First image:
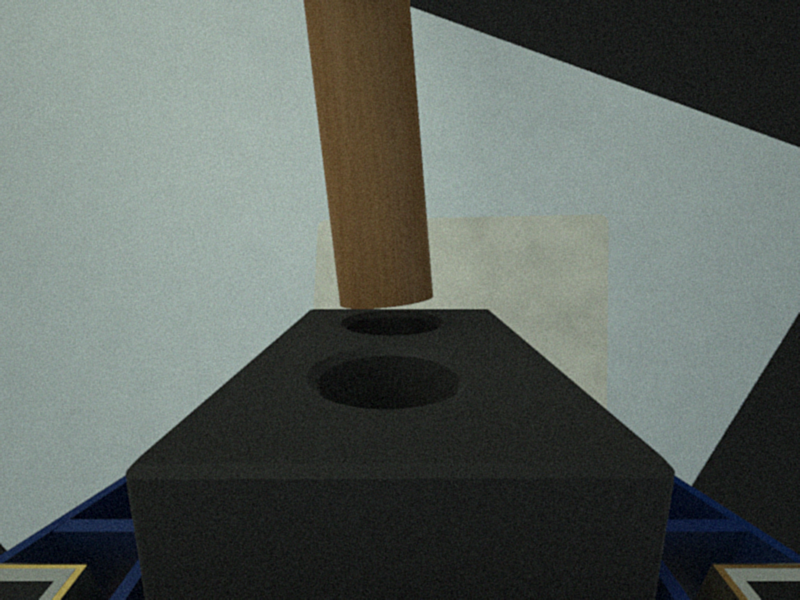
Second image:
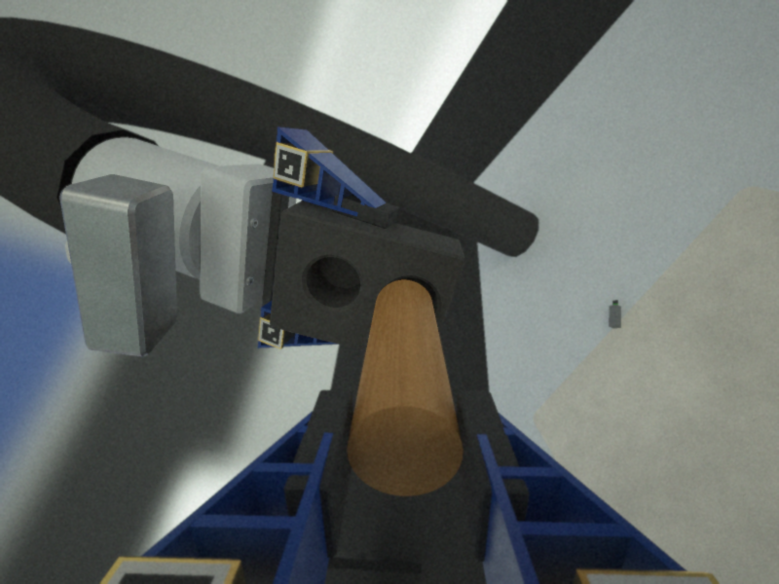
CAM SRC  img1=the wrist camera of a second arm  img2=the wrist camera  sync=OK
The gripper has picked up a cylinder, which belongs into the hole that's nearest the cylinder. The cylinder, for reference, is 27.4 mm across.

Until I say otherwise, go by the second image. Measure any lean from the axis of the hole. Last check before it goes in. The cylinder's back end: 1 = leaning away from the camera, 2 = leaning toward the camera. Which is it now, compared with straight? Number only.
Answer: 2

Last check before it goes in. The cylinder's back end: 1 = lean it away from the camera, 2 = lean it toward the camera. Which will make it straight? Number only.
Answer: 1

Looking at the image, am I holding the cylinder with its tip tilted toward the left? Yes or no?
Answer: Yes

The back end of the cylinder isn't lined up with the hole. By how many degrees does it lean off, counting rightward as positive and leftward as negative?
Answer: +3°

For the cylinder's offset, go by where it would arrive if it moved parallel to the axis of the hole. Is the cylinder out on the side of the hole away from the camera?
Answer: No

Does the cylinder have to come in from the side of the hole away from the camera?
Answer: No

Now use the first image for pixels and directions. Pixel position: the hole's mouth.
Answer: (392,321)

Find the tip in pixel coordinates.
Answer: (386,299)

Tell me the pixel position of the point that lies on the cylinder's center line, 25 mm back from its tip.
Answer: (378,213)

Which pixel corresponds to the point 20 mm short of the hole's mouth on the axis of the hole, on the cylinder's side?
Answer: (392,255)

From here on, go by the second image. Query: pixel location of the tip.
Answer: (403,307)

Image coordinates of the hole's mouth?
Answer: (409,304)

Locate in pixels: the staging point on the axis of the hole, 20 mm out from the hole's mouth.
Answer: (408,324)

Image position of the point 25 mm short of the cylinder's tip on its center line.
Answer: (404,330)

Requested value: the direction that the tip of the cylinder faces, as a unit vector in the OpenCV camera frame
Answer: [0.04, -0.35, 0.94]

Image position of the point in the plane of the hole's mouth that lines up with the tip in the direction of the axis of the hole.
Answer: (404,300)

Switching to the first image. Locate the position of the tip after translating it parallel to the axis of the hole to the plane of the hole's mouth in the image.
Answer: (387,323)
